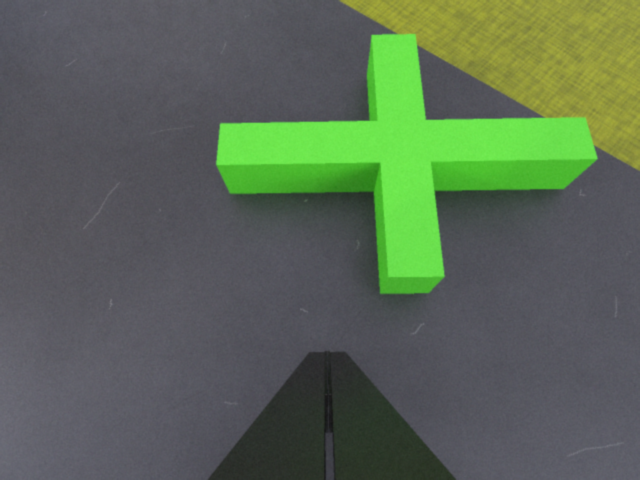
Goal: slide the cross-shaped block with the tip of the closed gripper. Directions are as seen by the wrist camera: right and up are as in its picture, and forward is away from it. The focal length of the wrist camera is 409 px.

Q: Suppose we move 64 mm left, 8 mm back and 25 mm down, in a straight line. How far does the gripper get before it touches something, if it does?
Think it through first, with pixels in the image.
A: Path of the gripper's tip: (327, 366) to (132, 449)
Height above the table: 10 mm to 10 mm
Nothing is in the way.
Answer: All the way

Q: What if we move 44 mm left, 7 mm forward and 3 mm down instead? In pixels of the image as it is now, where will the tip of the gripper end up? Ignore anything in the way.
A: (206, 368)
